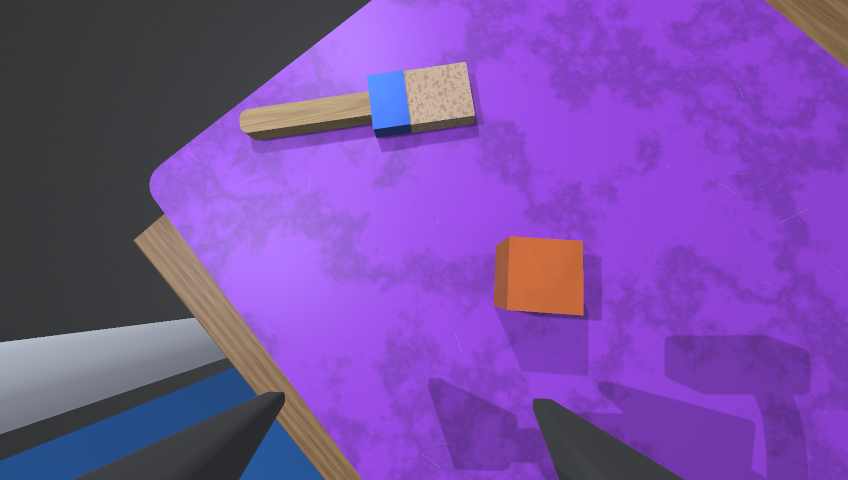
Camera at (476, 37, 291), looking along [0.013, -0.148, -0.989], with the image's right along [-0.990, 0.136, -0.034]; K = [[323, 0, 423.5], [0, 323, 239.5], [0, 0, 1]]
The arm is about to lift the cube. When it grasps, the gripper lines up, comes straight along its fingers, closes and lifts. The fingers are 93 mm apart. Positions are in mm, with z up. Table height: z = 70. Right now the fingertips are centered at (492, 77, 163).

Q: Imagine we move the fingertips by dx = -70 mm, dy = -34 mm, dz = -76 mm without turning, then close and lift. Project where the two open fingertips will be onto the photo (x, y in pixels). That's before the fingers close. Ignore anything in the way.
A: (446, 283) and (598, 285)

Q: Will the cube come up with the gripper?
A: Yes.
